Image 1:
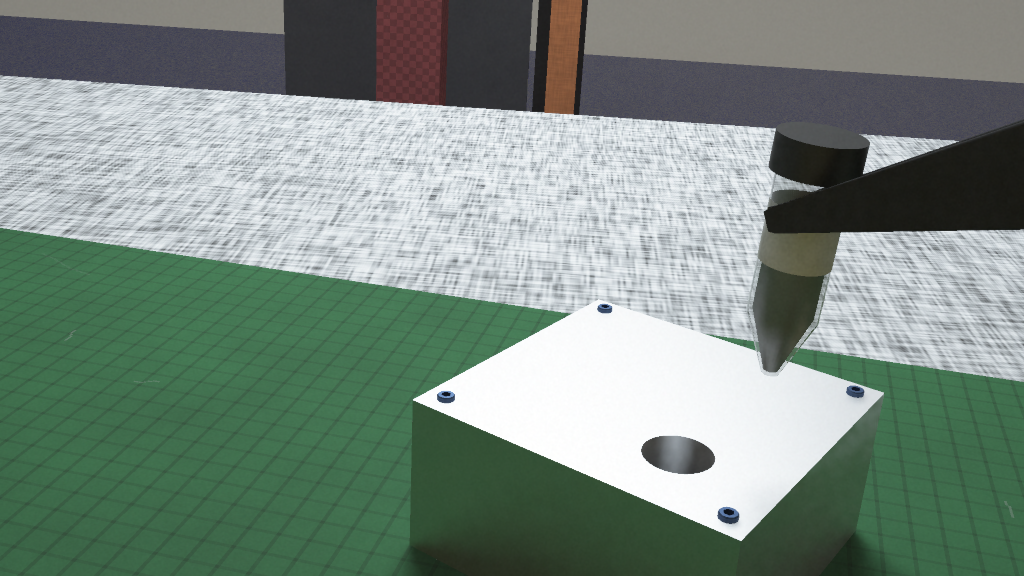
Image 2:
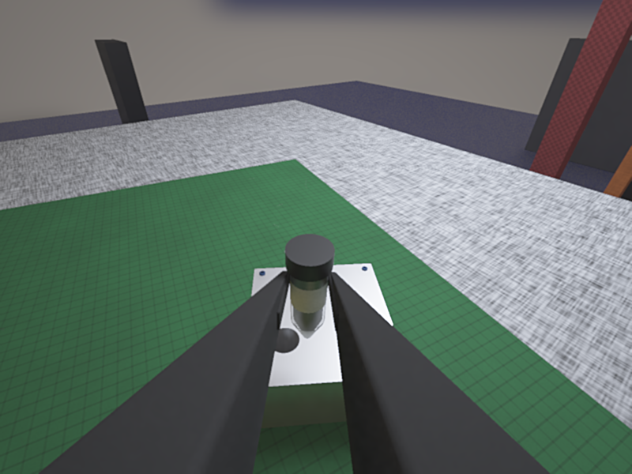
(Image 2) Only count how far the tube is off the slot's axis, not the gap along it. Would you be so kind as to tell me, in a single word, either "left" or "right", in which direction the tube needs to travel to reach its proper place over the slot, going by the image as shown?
left

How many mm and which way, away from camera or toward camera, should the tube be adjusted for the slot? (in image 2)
13.3 mm away from the camera.

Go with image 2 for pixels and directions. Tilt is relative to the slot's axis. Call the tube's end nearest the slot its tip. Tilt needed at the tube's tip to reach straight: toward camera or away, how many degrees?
Toward, 3°
